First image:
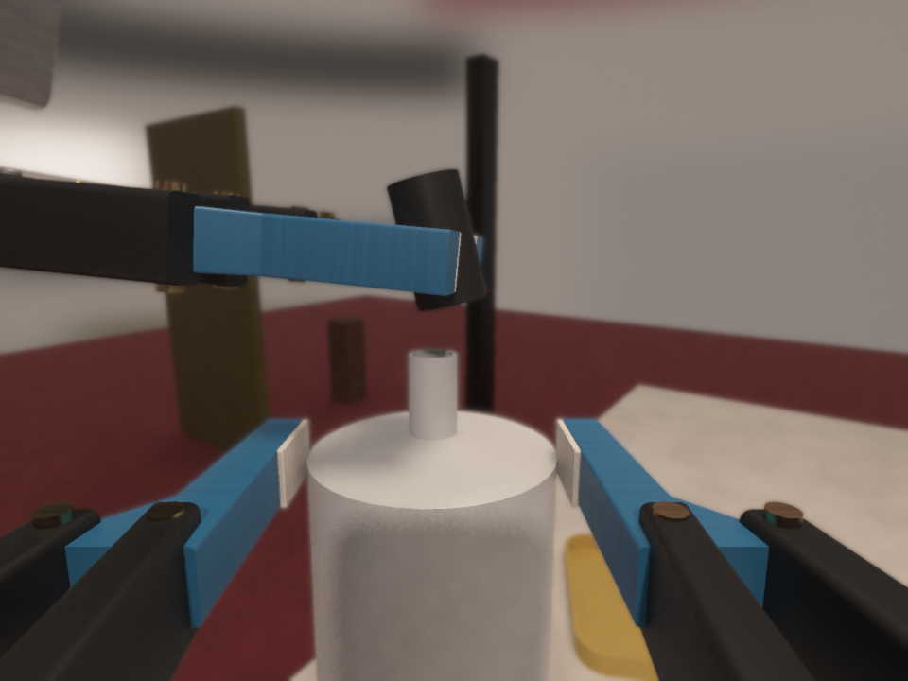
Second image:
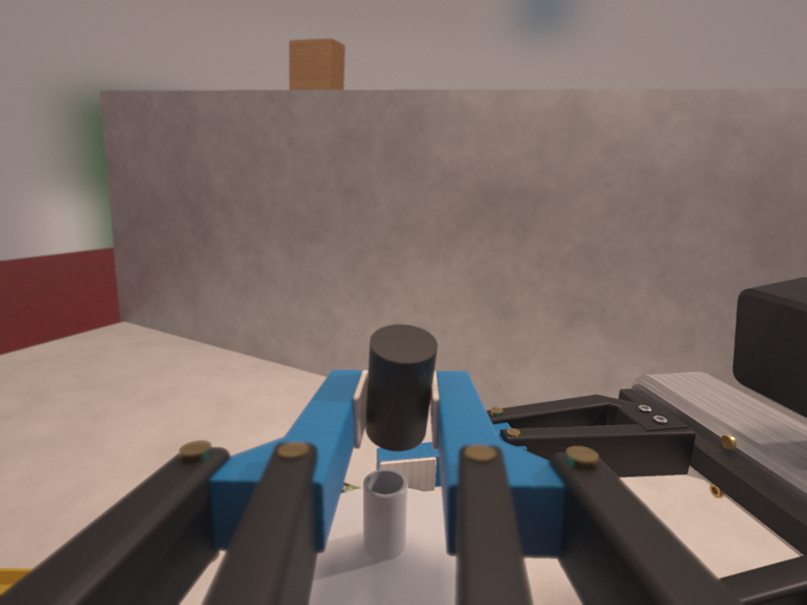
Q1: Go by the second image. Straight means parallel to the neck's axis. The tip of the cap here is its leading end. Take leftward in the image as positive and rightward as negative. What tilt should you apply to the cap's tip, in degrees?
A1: -3.0°
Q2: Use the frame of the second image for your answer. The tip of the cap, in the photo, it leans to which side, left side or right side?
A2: left
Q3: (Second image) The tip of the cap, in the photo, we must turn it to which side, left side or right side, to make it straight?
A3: right
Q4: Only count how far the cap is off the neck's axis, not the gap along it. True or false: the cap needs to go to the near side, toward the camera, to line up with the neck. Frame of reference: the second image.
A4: True
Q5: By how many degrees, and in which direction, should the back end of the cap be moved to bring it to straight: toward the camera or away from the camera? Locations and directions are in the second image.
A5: 13.4°, away from the camera
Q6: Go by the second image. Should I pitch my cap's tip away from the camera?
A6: No.
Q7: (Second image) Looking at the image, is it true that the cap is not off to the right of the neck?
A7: No
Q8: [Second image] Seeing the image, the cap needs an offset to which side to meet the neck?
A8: The left
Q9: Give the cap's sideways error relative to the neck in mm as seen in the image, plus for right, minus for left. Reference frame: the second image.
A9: +2.4 mm
